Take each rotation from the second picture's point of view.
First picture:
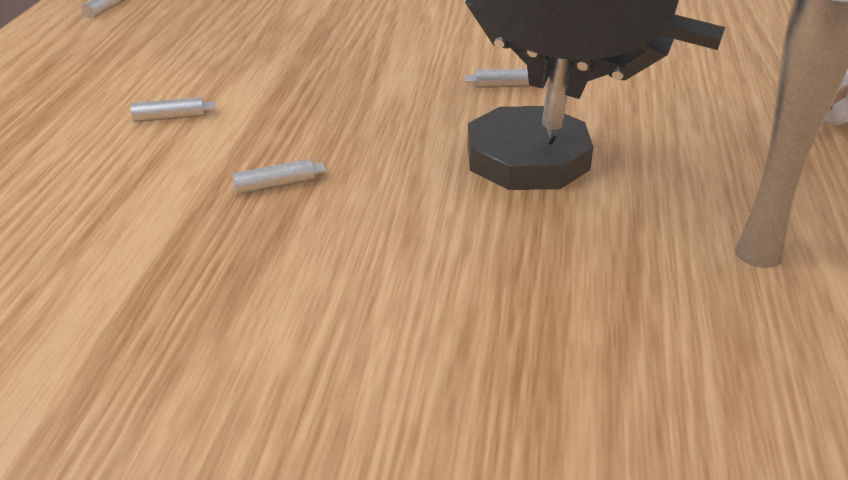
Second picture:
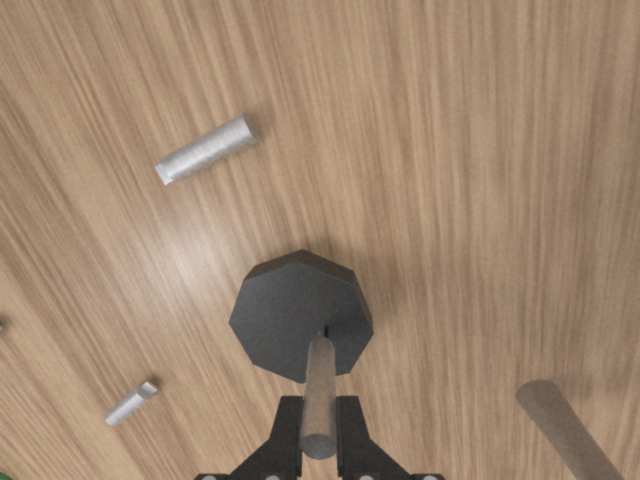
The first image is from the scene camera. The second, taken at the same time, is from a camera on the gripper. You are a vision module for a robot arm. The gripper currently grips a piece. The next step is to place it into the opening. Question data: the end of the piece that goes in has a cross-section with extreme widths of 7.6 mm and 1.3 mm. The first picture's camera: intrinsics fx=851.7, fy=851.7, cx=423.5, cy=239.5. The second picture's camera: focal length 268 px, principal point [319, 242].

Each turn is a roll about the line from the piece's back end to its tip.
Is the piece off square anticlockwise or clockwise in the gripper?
anticlockwise
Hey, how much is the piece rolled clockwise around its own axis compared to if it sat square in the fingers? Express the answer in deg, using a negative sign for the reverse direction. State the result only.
-27
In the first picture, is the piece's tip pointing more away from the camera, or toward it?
away
